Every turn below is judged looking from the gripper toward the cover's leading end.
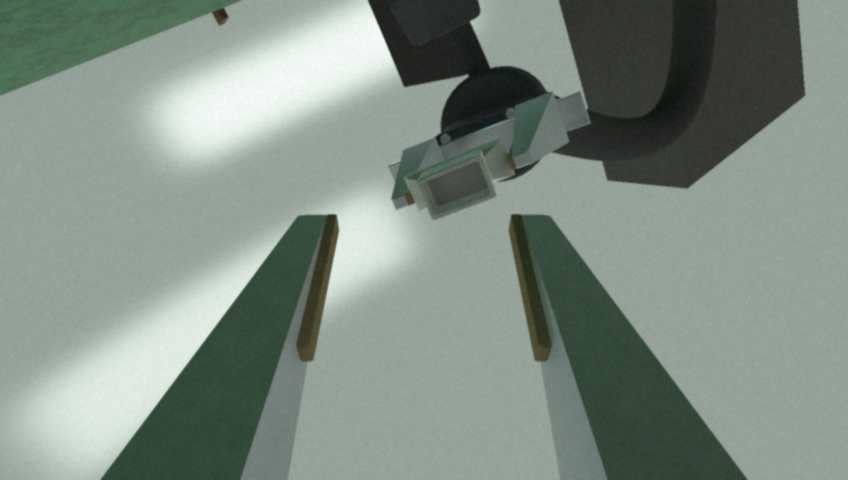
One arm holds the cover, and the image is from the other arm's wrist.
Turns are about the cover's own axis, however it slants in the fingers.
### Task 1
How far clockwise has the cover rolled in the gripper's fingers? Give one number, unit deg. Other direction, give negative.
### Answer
1
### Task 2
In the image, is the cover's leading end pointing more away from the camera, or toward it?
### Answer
toward
